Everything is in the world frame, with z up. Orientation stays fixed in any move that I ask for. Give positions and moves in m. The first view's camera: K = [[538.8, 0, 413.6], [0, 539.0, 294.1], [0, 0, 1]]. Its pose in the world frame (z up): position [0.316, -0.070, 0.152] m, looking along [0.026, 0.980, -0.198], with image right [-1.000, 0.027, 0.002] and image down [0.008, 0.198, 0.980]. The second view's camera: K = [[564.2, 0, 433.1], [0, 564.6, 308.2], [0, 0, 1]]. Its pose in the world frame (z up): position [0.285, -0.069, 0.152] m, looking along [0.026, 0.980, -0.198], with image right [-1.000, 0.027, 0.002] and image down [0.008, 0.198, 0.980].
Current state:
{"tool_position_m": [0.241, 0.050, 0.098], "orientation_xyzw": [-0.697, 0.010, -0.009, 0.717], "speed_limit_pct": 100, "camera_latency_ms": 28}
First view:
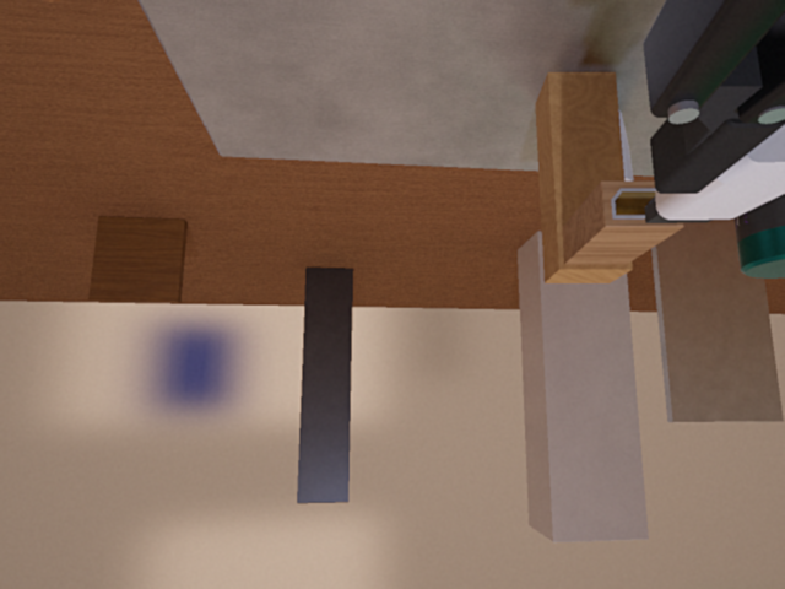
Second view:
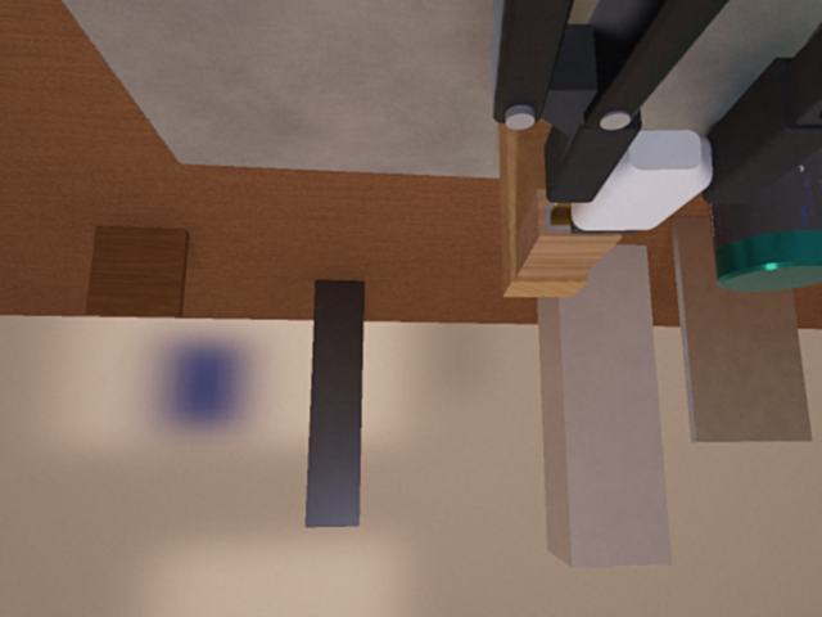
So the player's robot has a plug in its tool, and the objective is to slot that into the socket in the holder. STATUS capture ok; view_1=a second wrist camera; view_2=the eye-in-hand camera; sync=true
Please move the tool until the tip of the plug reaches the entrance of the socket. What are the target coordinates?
[0.243, 0.069, 0.089]
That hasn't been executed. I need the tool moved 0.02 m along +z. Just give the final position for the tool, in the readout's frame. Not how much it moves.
[0.241, 0.050, 0.118]
